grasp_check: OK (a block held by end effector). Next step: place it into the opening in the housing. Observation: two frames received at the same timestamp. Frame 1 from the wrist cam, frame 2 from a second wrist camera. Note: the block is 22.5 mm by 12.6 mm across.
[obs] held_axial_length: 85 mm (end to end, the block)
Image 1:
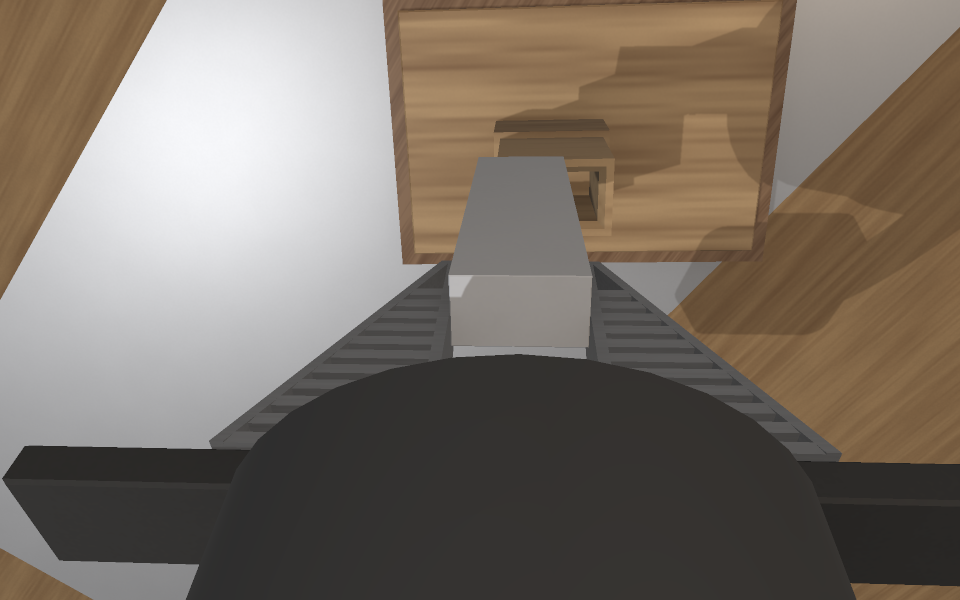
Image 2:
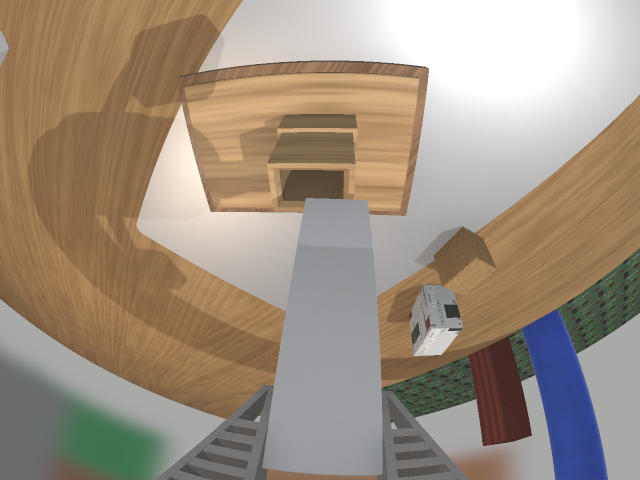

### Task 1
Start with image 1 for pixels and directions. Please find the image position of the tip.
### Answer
(520, 179)
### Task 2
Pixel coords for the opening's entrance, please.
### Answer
(555, 198)
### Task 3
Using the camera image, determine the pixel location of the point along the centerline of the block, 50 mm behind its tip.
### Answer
(520, 240)
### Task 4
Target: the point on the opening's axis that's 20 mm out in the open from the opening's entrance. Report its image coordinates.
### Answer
(558, 220)
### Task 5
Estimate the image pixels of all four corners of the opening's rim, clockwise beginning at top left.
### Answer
(511, 174), (599, 173), (597, 222), (512, 223)
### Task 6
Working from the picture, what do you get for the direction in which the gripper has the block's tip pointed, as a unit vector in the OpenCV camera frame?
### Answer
[0.05, -0.39, 0.92]
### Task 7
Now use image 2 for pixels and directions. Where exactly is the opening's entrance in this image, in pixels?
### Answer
(311, 188)
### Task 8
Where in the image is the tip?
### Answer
(336, 212)
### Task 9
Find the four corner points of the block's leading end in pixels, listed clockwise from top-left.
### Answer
(305, 197), (367, 200), (364, 226), (307, 224)
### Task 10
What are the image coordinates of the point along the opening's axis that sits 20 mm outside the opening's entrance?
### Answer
(306, 222)
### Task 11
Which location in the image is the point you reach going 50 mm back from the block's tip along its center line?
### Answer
(330, 332)
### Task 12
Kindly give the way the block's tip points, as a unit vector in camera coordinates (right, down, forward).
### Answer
[0.07, -0.68, 0.73]
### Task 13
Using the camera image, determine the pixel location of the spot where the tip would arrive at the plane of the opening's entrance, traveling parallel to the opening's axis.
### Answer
(336, 204)
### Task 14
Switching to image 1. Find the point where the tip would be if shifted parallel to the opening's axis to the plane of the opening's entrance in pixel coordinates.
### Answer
(520, 175)
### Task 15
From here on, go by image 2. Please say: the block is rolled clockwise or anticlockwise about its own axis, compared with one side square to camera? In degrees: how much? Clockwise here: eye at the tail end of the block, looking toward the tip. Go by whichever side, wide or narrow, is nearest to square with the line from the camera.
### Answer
0°
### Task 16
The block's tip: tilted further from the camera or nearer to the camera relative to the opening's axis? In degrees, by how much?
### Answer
0°
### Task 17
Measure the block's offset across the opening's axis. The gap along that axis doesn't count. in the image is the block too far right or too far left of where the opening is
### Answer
too far right
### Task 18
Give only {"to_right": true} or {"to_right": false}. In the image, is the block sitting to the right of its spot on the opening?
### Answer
{"to_right": true}
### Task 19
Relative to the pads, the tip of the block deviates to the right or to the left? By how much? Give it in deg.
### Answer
0°
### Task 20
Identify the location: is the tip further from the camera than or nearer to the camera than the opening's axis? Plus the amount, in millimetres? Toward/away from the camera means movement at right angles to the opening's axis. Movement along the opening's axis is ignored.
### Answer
further, 6 mm
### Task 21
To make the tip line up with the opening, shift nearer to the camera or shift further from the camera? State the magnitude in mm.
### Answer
nearer, 6 mm
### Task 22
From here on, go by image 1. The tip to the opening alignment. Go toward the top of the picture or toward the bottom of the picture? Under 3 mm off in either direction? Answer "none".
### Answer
down
